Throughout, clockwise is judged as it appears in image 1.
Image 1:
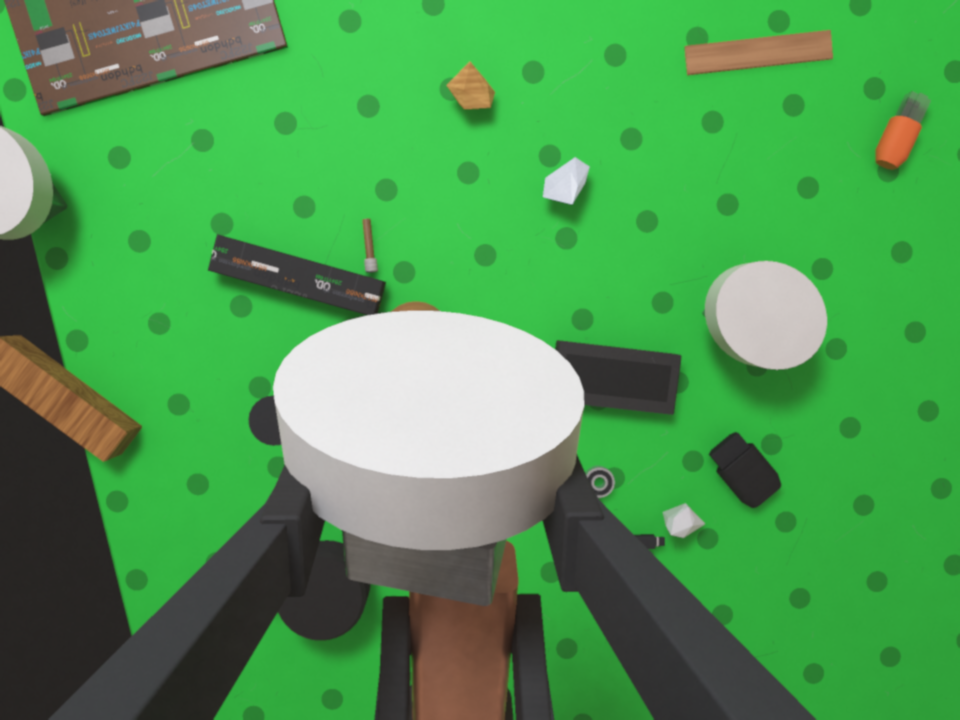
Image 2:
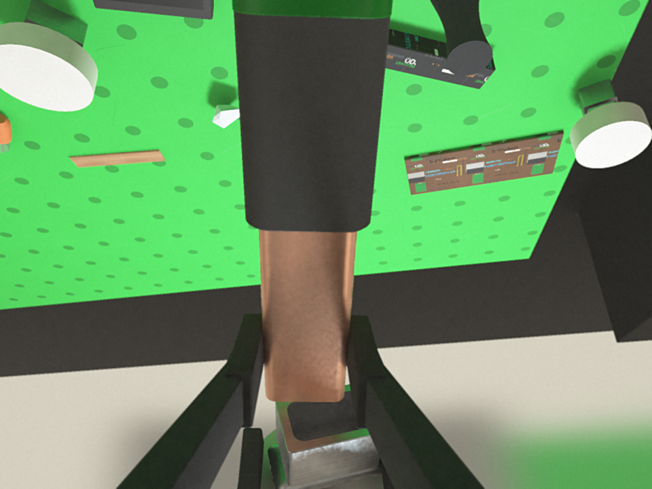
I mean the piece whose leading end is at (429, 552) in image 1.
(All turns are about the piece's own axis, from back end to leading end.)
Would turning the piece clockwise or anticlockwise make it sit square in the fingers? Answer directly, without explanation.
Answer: anticlockwise
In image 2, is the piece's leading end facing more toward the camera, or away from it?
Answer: toward
